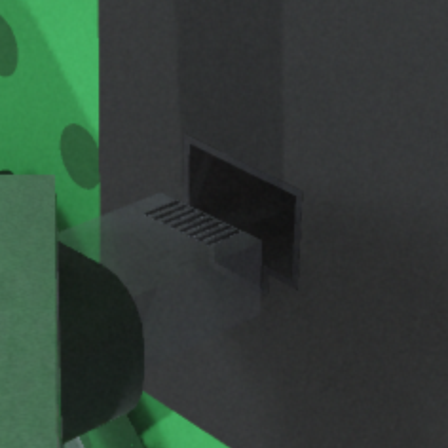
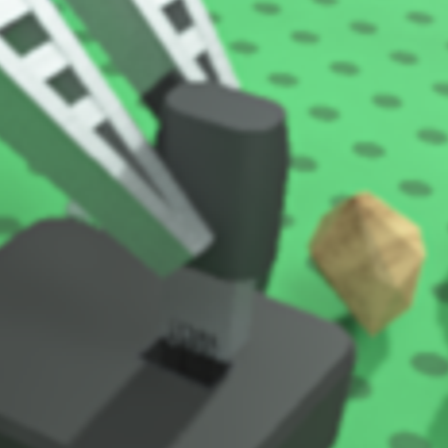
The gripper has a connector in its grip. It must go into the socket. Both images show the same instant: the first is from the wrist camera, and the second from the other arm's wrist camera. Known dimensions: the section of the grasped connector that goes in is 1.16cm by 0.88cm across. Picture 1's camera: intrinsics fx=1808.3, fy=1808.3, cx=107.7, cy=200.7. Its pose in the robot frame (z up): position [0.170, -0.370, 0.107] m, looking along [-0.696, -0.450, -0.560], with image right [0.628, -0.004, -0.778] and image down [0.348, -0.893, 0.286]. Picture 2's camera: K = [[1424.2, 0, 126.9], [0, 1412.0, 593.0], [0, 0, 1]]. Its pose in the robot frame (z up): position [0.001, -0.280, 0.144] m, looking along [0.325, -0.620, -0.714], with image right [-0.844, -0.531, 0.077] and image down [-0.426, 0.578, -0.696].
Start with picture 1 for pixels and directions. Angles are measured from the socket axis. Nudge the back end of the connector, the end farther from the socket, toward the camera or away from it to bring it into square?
Away from it
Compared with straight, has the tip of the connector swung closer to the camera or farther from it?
farther
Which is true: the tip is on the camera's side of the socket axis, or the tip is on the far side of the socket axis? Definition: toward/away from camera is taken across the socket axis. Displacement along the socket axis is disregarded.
far side
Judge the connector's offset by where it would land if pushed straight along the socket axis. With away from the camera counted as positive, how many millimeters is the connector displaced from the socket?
2 mm
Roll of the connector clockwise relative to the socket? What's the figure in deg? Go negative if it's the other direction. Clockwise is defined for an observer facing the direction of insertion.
-1
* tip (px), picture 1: (211, 251)
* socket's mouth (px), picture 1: (240, 210)
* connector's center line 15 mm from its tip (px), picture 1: (68, 313)
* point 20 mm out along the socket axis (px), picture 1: (40, 288)
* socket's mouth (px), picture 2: (186, 360)
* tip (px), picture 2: (203, 339)
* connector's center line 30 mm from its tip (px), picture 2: (221, 153)
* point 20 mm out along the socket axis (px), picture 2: (201, 243)
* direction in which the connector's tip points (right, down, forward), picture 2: [-0.04, 0.71, 0.70]
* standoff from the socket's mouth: 2 mm
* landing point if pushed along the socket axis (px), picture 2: (201, 352)
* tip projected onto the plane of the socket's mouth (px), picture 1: (233, 242)
